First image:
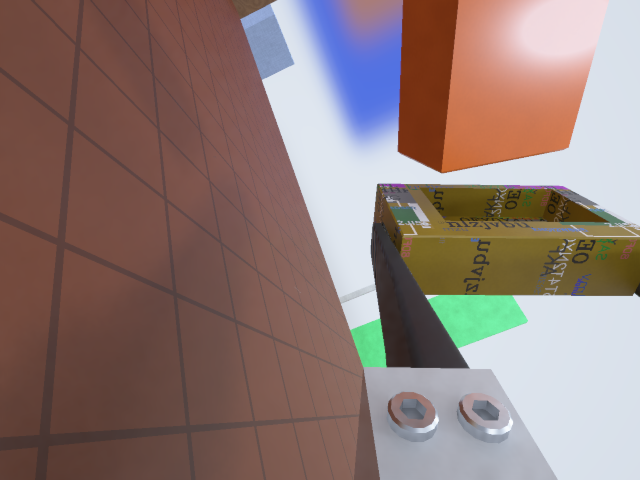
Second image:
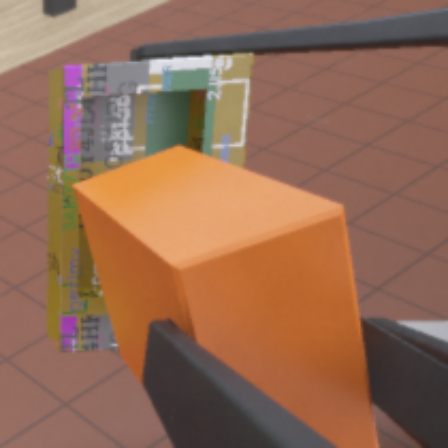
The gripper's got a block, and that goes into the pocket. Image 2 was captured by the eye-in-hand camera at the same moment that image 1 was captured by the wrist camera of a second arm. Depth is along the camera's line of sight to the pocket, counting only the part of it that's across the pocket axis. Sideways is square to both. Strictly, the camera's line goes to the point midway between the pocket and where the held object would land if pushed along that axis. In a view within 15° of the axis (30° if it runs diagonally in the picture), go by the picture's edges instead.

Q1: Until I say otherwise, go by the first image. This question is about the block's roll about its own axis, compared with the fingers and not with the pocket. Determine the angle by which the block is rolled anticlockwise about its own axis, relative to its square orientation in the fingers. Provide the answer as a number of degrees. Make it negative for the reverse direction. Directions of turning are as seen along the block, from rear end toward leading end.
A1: 20
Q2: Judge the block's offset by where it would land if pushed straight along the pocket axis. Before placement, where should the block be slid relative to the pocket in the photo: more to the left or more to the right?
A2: It should be slid more to the right.
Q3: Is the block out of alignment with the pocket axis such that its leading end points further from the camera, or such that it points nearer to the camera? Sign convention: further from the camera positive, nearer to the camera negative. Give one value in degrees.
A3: 4
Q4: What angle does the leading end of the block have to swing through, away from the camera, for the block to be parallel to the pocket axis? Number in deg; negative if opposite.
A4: -4
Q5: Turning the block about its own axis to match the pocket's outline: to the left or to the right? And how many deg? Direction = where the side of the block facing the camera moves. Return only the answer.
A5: 17° left
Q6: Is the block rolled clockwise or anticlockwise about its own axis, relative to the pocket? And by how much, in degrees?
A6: 17° anticlockwise
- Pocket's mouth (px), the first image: [504, 203]
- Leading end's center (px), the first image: [479, 152]
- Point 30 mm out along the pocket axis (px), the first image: [529, 115]
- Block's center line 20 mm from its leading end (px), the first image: [488, 88]
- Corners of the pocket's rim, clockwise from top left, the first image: [419, 187], [551, 189], [610, 222], [445, 220]
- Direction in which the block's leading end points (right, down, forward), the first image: [0.07, 0.87, 0.49]
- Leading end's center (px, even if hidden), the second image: [147, 255]
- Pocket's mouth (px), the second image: [139, 198]
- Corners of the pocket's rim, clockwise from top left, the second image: [82, 96], [207, 88], [192, 292], [77, 298]
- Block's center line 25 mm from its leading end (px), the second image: [182, 285]
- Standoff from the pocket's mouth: 17.5 mm
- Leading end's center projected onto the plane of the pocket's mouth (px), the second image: [128, 244]
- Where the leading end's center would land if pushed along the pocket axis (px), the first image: [468, 200]
